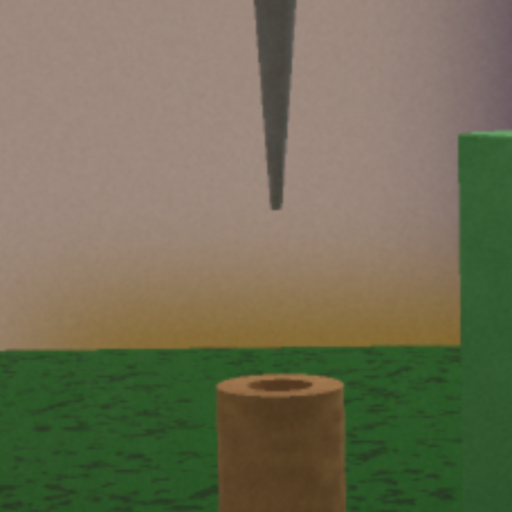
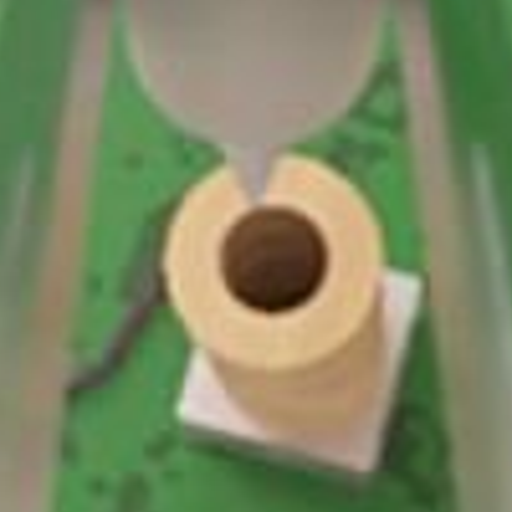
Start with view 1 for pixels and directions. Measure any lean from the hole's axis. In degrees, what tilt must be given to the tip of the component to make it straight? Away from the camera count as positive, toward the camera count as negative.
-3.5°
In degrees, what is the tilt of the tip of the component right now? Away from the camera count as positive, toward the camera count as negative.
+3.5°
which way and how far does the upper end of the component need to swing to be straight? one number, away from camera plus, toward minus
+3.5°
